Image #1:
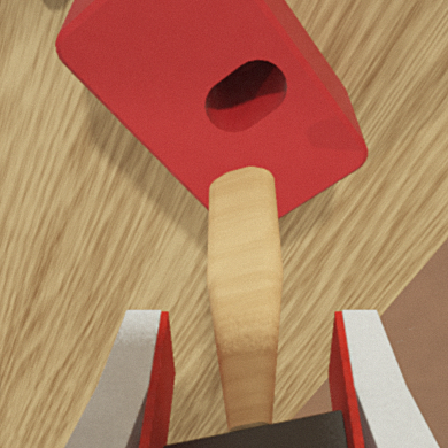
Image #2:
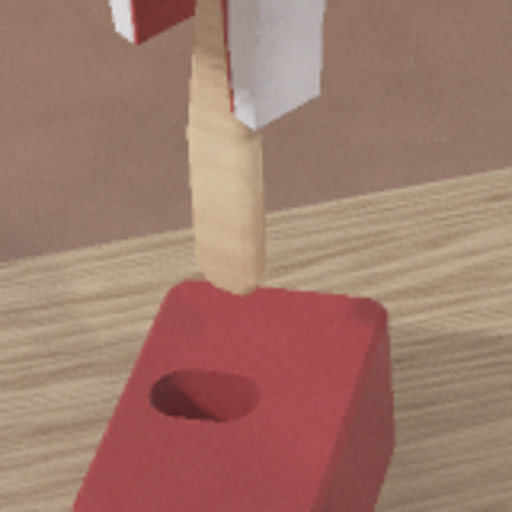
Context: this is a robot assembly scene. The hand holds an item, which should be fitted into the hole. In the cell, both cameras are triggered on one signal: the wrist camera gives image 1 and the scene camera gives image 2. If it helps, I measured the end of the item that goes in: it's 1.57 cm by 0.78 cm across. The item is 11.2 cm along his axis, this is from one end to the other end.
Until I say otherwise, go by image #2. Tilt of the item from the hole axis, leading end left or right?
Left
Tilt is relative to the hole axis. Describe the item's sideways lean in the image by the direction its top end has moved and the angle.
Right, 2°
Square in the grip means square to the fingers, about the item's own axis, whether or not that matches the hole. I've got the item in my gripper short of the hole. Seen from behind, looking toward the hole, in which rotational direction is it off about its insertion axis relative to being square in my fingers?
Counter-clockwise
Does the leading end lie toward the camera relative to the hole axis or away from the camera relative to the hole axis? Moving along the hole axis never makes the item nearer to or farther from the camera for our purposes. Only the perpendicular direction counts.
Away
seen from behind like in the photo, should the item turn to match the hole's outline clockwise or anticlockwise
anticlockwise
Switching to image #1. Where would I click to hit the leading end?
(241, 177)
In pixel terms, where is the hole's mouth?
(245, 97)
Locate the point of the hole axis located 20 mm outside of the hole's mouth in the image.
(249, 134)
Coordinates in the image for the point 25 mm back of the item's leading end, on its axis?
(243, 242)
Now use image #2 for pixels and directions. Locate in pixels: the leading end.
(233, 284)
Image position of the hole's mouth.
(204, 395)
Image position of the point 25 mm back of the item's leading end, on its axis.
(227, 184)
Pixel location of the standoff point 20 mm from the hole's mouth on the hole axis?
(197, 319)
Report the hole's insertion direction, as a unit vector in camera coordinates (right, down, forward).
[0.06, 0.80, 0.60]
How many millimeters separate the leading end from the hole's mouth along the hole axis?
25.9 mm
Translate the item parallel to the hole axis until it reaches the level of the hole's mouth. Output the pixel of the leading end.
(242, 382)
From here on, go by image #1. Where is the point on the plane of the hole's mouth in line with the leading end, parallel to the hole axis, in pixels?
(237, 125)
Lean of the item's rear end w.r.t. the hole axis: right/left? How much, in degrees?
1° left
